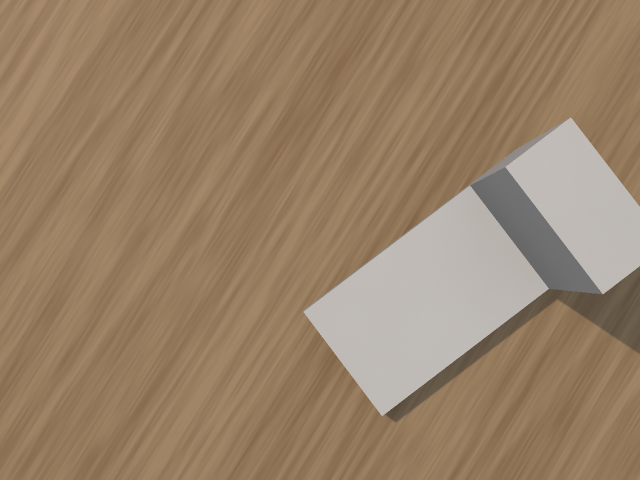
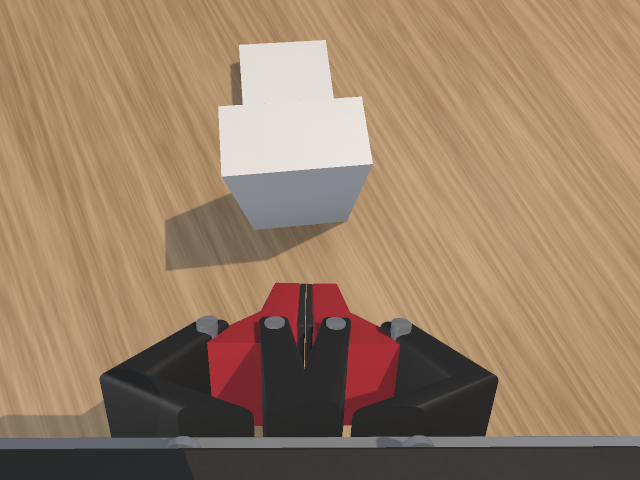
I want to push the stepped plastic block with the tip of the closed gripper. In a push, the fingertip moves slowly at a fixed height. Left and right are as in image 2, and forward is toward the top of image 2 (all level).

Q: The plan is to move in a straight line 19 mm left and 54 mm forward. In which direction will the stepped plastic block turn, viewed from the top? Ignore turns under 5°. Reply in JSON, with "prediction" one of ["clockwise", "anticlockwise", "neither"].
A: {"prediction": "clockwise"}

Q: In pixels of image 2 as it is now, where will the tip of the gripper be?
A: (253, 162)

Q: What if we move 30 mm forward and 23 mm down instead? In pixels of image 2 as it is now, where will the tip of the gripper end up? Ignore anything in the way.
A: (306, 240)

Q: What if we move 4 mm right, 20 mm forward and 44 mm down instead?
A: (313, 270)

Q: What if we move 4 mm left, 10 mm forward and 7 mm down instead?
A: (295, 286)

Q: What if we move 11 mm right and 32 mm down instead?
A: (331, 315)

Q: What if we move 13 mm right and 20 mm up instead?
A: (353, 316)
